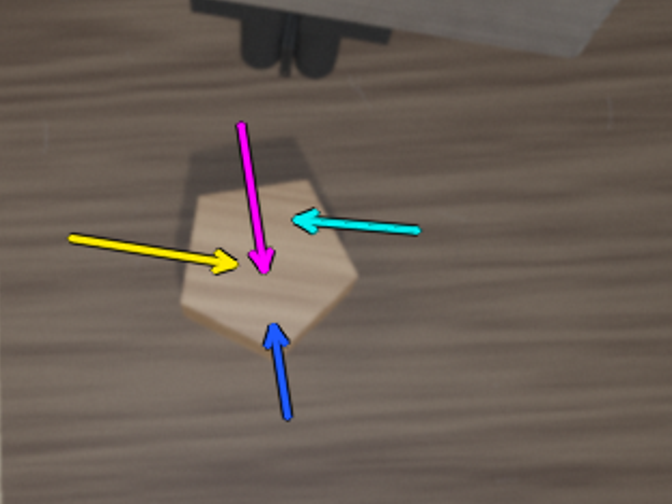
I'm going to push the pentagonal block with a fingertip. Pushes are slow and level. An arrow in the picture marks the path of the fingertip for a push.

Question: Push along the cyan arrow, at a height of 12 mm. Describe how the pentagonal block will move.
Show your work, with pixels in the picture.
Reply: The push goes from (416, 230) to (297, 219).
In the picture, it goes mostly left.
The center of mass is at (264, 269).
The push's line passes above the center of mass.
Pushing left, above the center of mass, turns it counterclockwise.
Answer: It slides, and turns counterclockwise by about 25° (seen from above).
